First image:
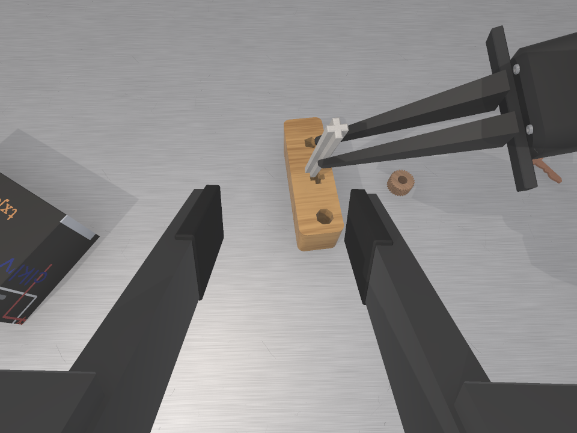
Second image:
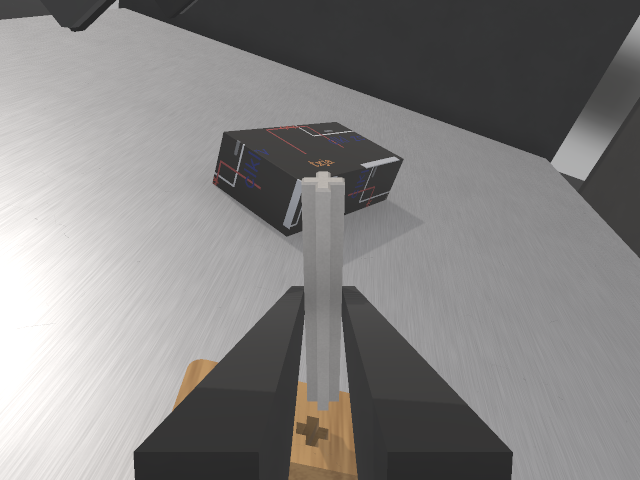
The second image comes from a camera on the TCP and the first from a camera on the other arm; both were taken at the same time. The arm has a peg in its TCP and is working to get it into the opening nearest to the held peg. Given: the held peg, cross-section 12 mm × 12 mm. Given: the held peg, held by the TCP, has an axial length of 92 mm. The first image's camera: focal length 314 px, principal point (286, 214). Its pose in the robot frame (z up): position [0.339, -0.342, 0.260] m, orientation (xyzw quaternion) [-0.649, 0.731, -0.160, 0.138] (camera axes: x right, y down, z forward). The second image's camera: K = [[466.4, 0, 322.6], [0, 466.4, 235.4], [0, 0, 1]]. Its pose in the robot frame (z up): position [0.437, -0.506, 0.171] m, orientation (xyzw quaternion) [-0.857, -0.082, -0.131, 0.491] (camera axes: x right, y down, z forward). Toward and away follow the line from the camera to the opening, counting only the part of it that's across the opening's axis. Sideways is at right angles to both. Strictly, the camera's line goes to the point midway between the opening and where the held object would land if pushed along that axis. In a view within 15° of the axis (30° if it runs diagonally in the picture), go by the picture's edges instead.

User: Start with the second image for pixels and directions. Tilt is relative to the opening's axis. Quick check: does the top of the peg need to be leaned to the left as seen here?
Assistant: No.

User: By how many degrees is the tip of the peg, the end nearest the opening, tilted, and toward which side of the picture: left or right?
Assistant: 16° to the right

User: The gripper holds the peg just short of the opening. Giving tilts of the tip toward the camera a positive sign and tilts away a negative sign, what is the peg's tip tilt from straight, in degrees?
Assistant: -8°

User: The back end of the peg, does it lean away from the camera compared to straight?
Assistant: No

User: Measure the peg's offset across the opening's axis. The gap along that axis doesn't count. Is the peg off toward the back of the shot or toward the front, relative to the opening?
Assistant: Toward the back

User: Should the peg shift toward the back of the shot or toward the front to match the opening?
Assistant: Toward the front

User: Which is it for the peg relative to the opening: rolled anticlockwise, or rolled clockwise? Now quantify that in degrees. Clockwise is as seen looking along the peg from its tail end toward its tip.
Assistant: anticlockwise, 1 degree
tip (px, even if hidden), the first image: (311, 170)
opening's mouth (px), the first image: (317, 177)
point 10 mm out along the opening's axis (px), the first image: (318, 171)
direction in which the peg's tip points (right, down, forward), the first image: [-0.08, 0.12, 0.99]
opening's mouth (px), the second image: (312, 431)
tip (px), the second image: (323, 398)
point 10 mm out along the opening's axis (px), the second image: (320, 414)
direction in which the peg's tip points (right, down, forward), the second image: [0.00, 0.85, 0.53]
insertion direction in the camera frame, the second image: [-0.31, 0.82, 0.48]
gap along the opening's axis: 12.2 mm
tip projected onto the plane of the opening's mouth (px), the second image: (313, 418)
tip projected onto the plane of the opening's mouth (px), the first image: (310, 177)

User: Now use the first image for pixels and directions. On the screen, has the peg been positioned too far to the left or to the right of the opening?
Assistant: It has been positioned too far to the left.

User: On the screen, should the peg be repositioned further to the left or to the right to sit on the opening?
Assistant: It should be repositioned further to the right.
